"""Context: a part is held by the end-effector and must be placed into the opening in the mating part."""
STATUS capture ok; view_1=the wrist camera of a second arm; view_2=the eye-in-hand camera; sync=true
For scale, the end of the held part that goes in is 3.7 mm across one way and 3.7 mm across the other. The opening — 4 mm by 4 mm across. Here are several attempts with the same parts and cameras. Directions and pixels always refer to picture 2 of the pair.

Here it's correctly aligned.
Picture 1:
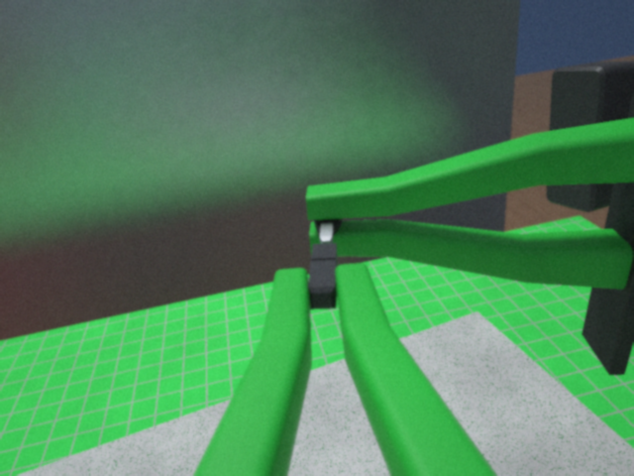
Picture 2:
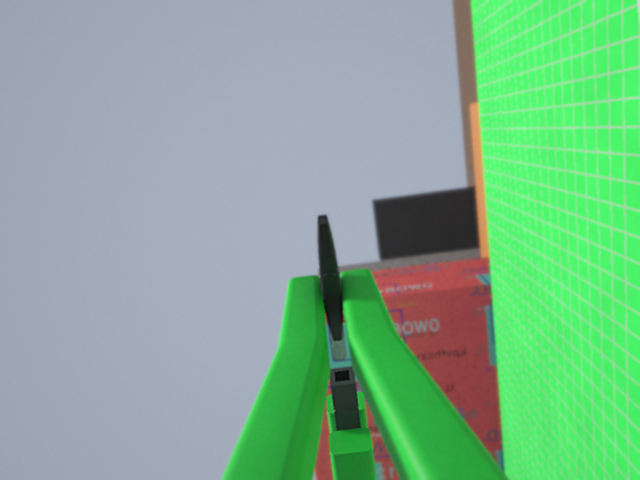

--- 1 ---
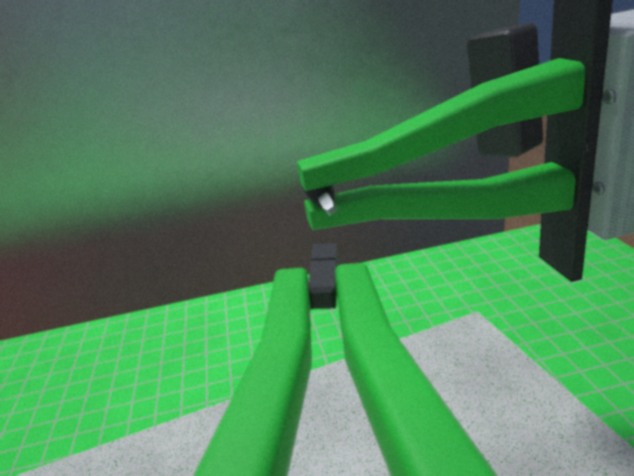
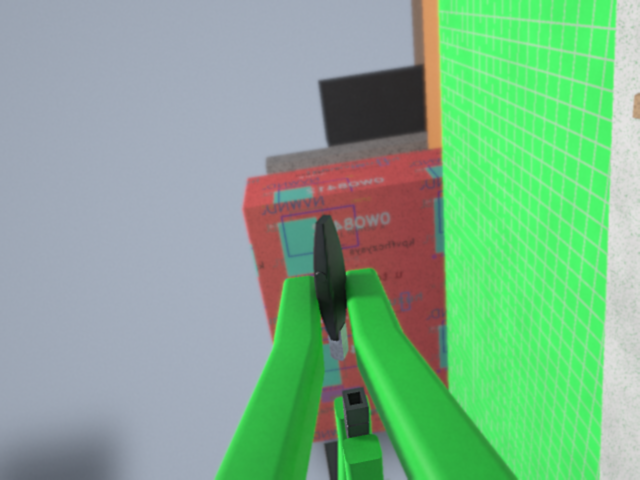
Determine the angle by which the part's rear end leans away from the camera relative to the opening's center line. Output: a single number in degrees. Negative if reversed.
14
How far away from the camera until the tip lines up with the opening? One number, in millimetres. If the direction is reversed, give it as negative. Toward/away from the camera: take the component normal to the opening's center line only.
1.9
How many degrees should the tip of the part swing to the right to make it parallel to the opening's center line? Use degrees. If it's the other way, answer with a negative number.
-2
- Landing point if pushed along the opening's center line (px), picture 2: (344, 405)

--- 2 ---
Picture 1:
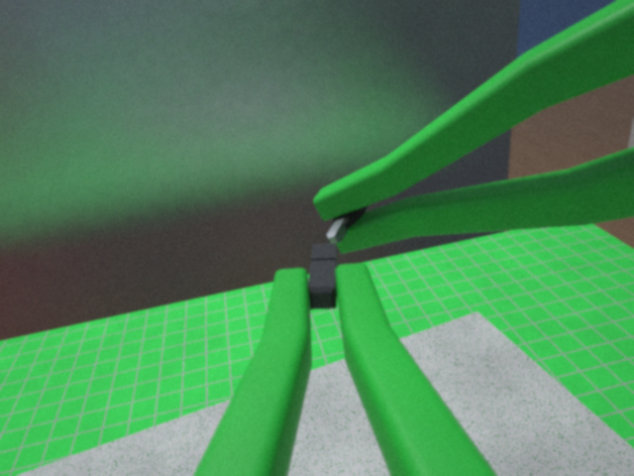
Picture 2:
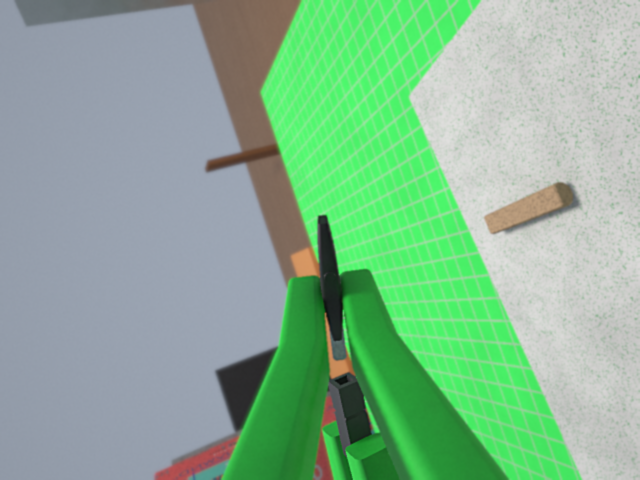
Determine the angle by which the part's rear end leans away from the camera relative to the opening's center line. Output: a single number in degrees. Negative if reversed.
-16
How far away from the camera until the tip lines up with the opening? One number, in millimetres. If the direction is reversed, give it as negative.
2.1
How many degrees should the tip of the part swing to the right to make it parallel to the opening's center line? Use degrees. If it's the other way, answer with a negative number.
4
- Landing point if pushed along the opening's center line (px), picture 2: (345, 383)
